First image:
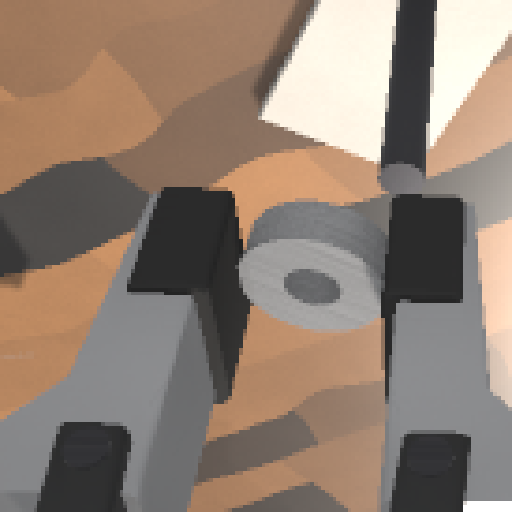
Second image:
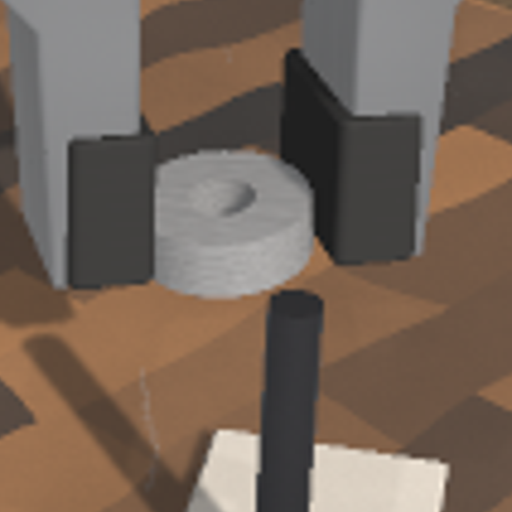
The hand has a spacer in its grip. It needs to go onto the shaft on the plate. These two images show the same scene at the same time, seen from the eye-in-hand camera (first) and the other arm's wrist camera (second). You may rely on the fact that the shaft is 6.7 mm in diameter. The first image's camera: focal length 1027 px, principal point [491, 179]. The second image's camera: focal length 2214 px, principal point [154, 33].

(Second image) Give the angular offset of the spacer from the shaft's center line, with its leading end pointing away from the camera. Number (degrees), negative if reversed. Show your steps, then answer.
If it were straight, the spacer would be seen about 61° from end-on
It's seen about 57° from end-on
Its back end leans 61 - 57 = 4° closer to the camera, so its leading end points farther from the camera
=> 4
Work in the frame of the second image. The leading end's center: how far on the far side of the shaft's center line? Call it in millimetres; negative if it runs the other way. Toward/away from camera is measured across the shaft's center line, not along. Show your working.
The second image: leading end at [223, 248], shaft at [295, 303]
The first image: leading end at [323, 247], shaft at [401, 180]
Let g be the gap along the axis, d the offset away from the second image's camera, and s the offset to the right in the second image
s ≈ -8.6 mm
In the second image it looks 5.5 mm out along the axis: 0.86 g + 0.5 d + 0.01 s = 5.5
In the first image it looks 10.2 mm out along the axis: 0.71 g - 0.69 d + 0.16 s = 10.2
Solving: g = 10.2 mm, d = -6.3 mm
=> -6.3
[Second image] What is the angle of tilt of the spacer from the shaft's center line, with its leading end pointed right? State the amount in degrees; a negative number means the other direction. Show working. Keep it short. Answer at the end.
Leading end at [223, 248]
10 mm back along its center line: [219, 172]
If it were straight, that would be at [227, 169]
The difference has a component of 7.8 px left
At about 9.03 px/mm, that's 7.8 / 9.03 = 0.9 mm
Its back end leans asin(0.9 / 10) = 5° that way, so its leading end points right
=> 5
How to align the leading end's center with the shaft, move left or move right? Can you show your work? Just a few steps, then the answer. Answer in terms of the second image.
Leading end at [223, 248], shaft at [295, 303]
Gap along the axis ≈ 10.2 mm
Pushed straight on, it lands at [220, 326]
Its miss has a component of 74.4 px left
Scale that way ≈ 8.65 px/mm
Offset = 74.4 / 8.65 = 8.6 mm
=> Right
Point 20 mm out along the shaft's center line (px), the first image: [391, 289]
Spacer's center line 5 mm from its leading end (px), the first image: [315, 276]
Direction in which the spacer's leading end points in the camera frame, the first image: [0.11, -0.73, 0.68]
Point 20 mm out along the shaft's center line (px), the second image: [305, 150]
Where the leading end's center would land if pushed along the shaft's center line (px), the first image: [331, 194]
